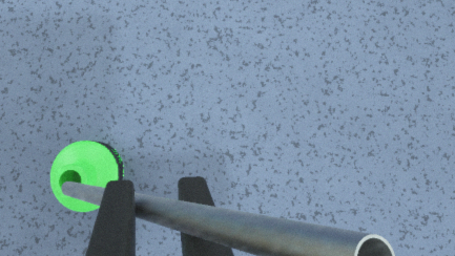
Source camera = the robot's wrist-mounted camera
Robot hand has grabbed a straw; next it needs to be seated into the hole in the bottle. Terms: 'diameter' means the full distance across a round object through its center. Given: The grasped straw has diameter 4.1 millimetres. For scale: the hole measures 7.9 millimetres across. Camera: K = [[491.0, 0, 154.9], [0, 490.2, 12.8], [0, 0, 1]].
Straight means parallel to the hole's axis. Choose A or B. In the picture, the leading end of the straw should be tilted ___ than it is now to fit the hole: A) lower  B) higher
B

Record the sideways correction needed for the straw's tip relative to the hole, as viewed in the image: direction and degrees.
Right, 21°

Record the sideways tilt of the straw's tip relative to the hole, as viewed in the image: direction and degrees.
Left, 21°

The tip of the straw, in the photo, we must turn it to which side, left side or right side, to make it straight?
right

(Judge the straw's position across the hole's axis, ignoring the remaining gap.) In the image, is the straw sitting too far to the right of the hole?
Yes

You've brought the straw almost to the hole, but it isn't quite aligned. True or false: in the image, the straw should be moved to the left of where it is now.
True

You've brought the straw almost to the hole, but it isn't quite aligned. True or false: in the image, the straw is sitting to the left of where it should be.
False
